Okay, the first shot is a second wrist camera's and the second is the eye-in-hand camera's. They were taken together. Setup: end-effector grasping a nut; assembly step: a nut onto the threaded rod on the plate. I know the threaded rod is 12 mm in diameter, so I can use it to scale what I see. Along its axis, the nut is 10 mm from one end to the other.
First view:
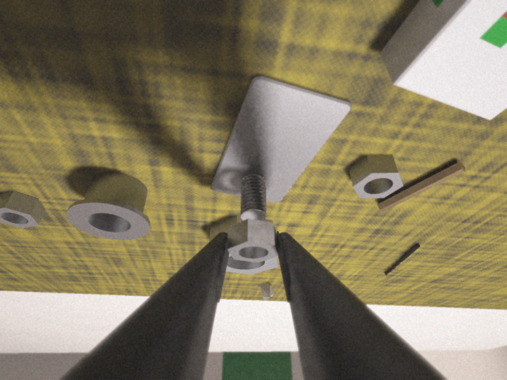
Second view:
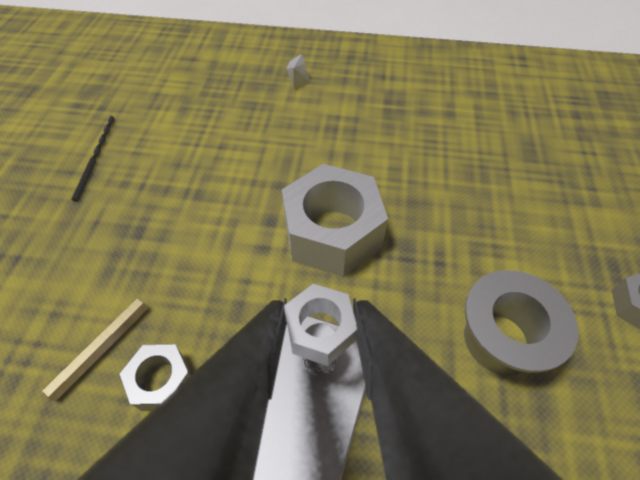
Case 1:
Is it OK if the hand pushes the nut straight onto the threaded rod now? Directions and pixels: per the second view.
Yes. It's lined up and straight, so slide it straight on.
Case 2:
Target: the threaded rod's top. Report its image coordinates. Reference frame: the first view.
[253, 217]
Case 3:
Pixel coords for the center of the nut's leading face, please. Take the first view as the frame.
[253, 230]
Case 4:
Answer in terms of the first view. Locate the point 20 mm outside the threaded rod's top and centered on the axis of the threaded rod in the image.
[253, 260]
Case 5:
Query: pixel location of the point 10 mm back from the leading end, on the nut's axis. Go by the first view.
[253, 252]
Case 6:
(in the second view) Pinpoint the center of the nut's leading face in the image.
[320, 331]
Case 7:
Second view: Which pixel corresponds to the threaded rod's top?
[319, 339]
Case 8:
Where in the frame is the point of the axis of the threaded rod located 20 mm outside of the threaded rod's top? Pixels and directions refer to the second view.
[319, 312]
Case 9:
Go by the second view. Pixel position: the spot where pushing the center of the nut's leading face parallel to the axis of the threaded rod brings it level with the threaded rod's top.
[320, 338]
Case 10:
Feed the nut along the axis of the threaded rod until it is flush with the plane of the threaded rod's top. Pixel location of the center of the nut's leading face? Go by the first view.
[253, 217]
